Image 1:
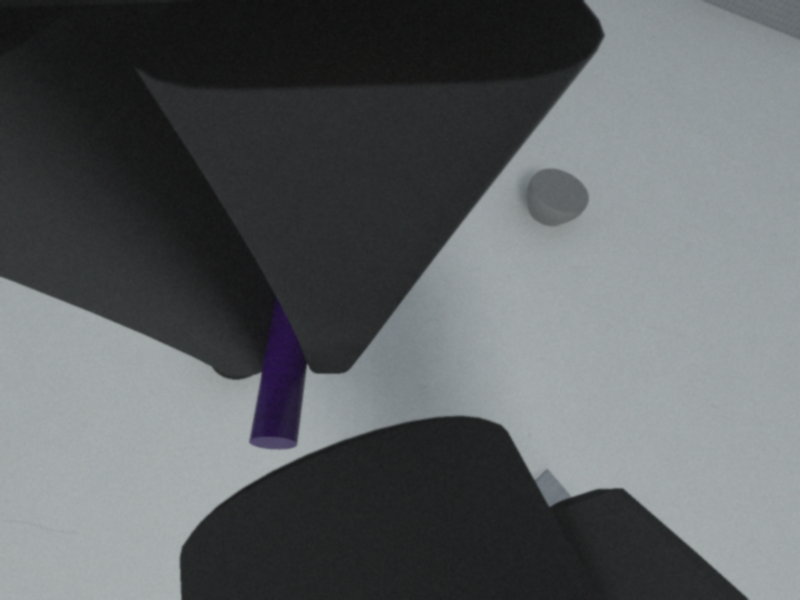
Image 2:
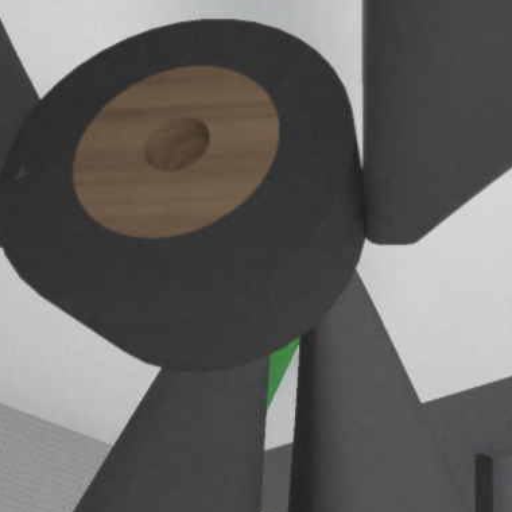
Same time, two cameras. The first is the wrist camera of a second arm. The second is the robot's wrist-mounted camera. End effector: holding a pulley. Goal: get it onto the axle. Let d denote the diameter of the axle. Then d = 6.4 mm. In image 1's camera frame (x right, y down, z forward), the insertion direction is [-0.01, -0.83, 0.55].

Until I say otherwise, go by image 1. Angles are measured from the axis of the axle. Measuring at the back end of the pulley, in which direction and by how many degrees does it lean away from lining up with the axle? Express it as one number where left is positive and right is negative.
-18.5°
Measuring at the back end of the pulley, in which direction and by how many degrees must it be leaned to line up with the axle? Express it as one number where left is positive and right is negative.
+18.5°
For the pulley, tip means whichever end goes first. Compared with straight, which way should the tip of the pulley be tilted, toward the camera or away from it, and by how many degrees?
Toward the camera, 9.6°
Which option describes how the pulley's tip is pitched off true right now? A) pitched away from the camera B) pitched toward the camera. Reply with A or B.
A
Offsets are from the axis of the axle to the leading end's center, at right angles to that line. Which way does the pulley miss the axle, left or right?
right
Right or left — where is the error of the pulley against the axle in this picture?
Right
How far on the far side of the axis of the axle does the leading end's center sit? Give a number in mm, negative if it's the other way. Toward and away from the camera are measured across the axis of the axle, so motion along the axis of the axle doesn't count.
-7.7
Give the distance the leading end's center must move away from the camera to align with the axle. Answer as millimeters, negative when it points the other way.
7.7
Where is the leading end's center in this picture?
(360, 498)
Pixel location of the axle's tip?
(273, 443)
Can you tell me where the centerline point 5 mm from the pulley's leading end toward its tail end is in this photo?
(373, 544)
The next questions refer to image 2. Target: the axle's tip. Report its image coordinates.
(310, 230)
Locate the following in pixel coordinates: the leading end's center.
(225, 222)
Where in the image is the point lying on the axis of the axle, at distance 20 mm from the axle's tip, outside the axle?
(342, 146)
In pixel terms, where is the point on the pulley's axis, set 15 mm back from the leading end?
(186, 159)
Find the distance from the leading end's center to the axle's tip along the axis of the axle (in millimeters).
7.8 mm
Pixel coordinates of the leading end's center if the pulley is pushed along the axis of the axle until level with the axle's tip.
(220, 252)
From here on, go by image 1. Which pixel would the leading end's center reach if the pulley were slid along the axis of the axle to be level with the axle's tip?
(362, 431)
